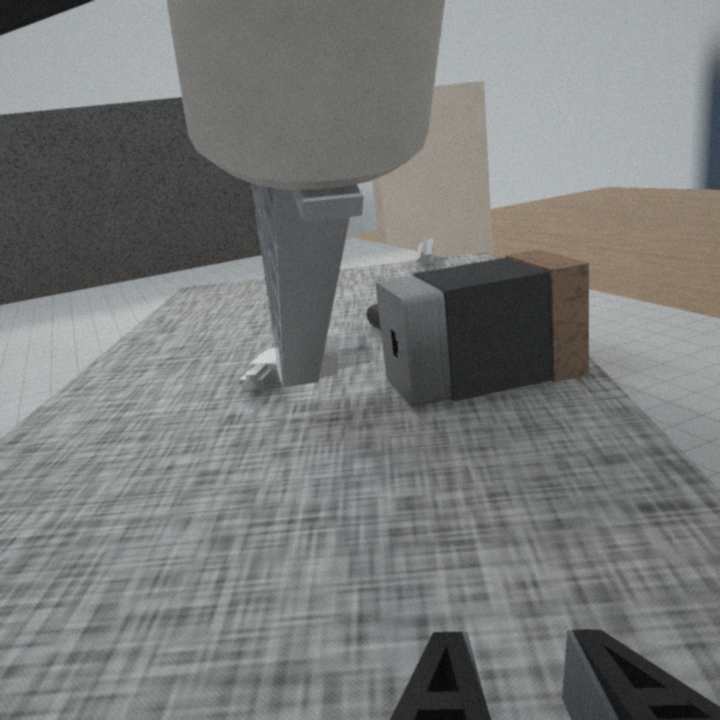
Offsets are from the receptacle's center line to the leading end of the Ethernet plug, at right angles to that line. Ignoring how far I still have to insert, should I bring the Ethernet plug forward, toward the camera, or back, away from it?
I should bring it back.
